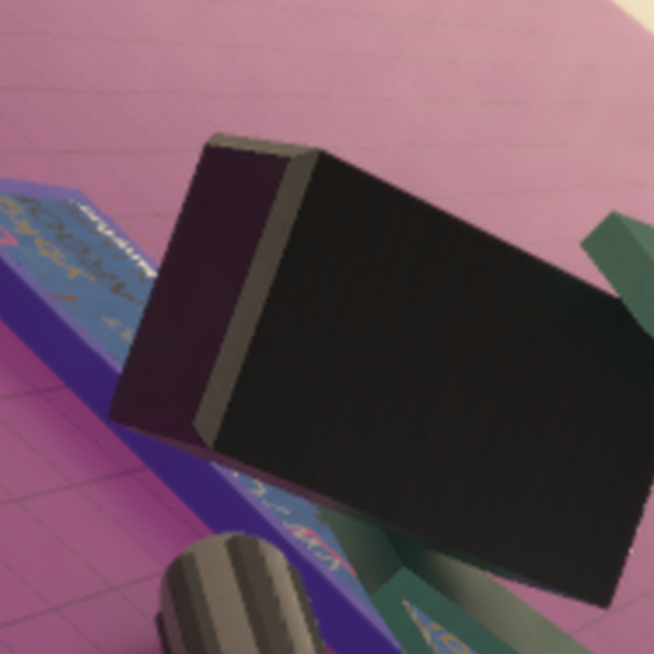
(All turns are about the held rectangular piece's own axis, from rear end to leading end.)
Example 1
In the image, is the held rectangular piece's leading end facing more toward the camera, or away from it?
Toward
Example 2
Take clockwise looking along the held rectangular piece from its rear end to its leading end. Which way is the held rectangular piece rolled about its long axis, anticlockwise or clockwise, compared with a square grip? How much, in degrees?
Clockwise, 28°
